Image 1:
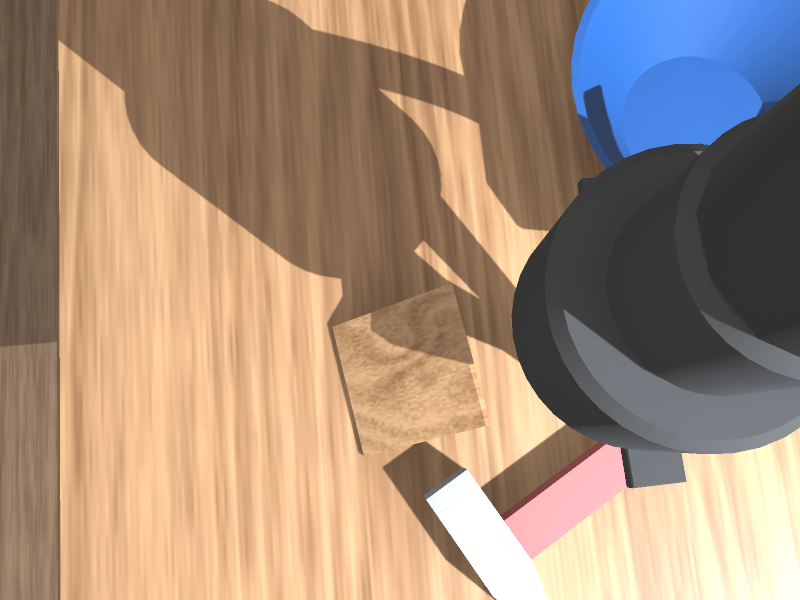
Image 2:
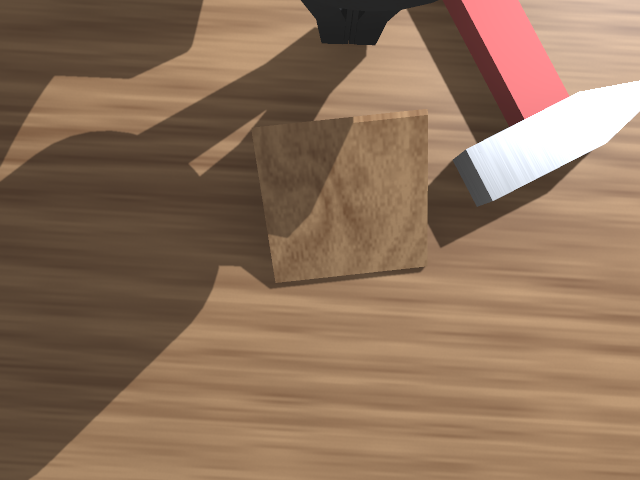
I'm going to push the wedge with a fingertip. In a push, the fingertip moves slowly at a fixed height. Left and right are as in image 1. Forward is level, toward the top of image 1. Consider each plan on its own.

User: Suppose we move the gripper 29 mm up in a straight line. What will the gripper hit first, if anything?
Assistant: Nothing

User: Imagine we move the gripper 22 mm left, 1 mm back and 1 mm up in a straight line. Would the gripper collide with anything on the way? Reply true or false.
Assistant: false
